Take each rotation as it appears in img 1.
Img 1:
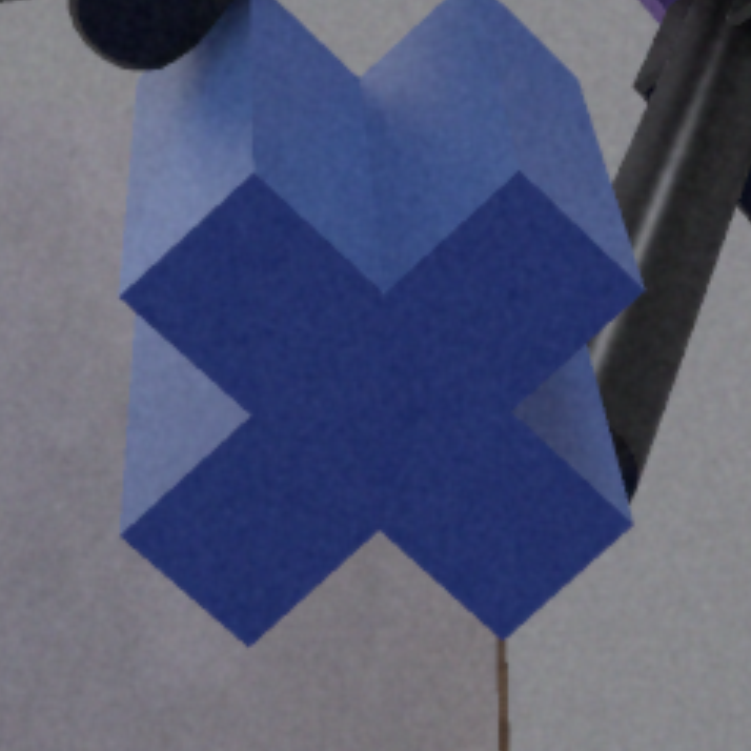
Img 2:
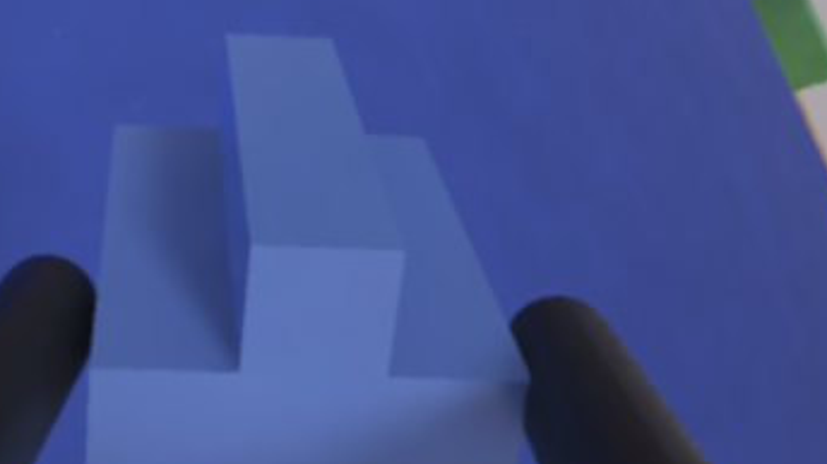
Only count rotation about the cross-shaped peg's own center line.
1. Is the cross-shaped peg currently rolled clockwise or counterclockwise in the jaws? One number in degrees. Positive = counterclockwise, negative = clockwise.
3
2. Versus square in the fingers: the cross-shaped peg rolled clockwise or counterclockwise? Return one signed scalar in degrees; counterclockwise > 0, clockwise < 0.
3
